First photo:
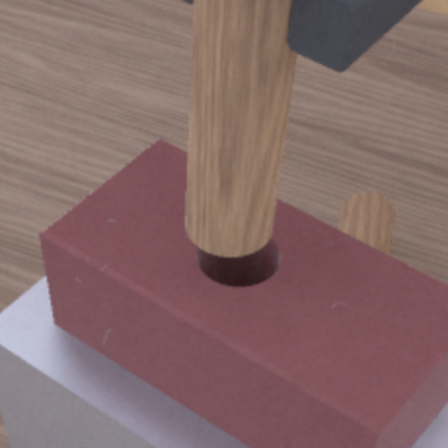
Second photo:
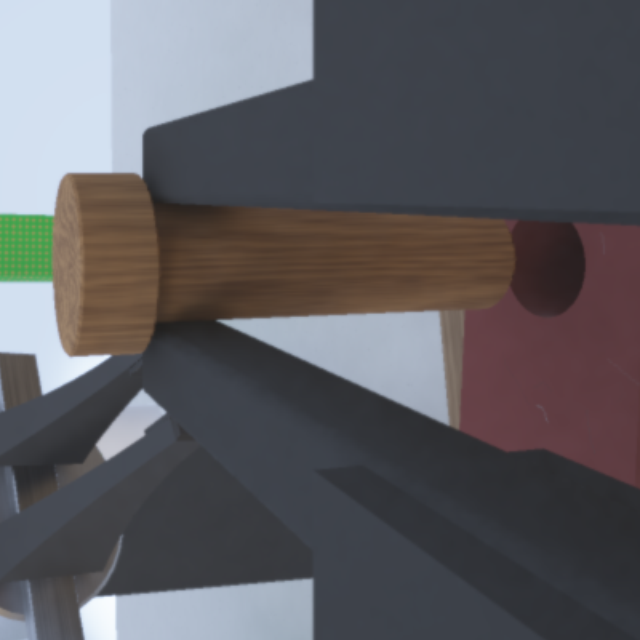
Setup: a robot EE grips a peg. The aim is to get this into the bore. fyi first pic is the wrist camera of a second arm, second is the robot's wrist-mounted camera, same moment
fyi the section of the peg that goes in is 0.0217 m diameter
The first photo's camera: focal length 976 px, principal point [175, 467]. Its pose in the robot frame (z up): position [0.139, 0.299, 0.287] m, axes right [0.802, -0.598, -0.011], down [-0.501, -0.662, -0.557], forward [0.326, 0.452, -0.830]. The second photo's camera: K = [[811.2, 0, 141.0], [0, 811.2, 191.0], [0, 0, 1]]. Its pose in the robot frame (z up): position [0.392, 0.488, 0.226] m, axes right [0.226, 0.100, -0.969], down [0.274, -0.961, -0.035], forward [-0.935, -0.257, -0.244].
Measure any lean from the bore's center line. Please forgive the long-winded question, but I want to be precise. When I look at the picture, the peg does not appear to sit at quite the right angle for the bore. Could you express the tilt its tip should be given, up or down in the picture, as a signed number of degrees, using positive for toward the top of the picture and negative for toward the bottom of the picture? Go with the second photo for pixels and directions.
-2°
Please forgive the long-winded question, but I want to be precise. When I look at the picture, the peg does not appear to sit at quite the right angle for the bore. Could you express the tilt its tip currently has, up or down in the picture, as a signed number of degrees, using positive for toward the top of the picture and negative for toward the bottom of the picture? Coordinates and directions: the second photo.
+2°
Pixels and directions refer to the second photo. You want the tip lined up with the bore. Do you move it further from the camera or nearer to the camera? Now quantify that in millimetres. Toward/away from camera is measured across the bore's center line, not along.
nearer, 3.6 mm
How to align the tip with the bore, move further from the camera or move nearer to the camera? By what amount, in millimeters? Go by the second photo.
nearer, 3.6 mm
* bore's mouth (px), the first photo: [238, 256]
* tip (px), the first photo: [228, 231]
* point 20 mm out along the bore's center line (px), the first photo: [242, 195]
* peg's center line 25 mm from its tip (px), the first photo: [235, 149]
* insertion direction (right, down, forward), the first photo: [0.01, 0.56, 0.83]
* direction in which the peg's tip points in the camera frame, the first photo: [-0.02, 0.54, 0.84]
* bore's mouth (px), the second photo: [542, 262]
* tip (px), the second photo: [485, 254]
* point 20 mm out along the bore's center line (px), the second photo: [456, 260]
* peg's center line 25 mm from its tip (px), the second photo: [374, 257]
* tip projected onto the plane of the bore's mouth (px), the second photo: [530, 255]
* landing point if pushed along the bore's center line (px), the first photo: [227, 262]
